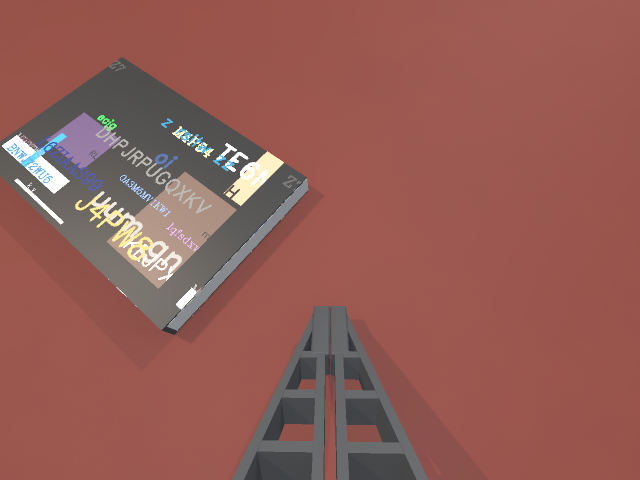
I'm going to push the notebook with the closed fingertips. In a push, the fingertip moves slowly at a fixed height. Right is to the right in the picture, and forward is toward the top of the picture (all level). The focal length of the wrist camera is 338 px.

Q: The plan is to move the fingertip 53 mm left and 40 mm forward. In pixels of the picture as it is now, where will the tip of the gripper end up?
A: [212, 227]

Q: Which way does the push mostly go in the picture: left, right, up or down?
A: left

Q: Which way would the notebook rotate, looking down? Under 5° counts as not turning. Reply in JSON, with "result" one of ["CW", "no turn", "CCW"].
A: {"result": "no turn"}

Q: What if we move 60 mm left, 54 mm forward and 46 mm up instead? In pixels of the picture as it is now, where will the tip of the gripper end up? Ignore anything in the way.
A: [151, 132]

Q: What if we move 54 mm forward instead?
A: [328, 199]

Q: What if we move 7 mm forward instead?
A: [329, 298]

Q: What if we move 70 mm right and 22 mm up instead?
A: [541, 301]

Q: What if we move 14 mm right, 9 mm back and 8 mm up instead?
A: [368, 336]

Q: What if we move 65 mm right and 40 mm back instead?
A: [520, 430]
